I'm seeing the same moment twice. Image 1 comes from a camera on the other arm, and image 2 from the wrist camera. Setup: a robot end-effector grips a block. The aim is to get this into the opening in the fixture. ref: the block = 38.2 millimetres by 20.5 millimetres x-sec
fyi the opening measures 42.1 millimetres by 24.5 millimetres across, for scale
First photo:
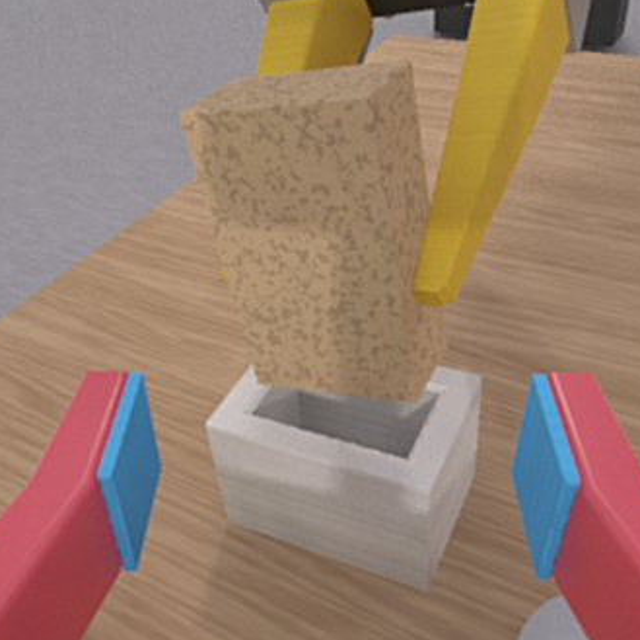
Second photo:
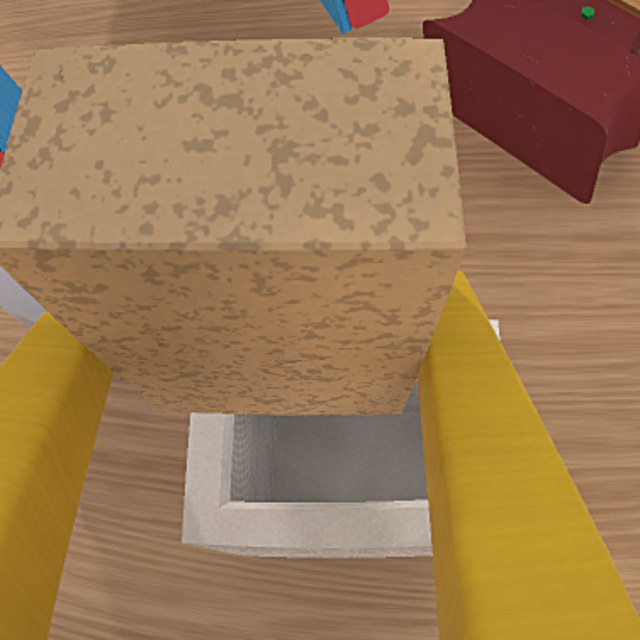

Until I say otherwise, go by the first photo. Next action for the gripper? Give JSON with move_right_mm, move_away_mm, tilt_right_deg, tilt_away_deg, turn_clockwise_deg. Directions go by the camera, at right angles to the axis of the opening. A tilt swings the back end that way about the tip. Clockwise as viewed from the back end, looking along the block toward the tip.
{"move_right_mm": -2.2, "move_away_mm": 11.3, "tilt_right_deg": 7, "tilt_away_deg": -7, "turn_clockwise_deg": 0}

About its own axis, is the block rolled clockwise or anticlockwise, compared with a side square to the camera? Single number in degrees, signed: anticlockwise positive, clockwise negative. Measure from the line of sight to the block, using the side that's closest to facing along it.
-30
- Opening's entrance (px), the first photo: (344,399)
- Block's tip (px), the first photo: (351,367)
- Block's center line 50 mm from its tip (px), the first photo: (306,152)
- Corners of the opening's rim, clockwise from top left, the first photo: (292,352), (440,388), (406,455), (249,410)
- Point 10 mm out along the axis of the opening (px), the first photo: (342,369)
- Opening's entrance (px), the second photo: (342,435)
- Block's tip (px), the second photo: (280,353)
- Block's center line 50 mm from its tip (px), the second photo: (238,205)
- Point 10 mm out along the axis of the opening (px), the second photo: (333,422)
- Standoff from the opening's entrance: 20 mm
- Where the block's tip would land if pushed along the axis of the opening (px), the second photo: (306,388)
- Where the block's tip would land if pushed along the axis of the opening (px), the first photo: (355,430)

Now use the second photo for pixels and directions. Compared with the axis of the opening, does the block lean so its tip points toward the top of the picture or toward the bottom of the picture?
Up

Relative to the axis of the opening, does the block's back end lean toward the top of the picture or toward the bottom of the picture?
Down
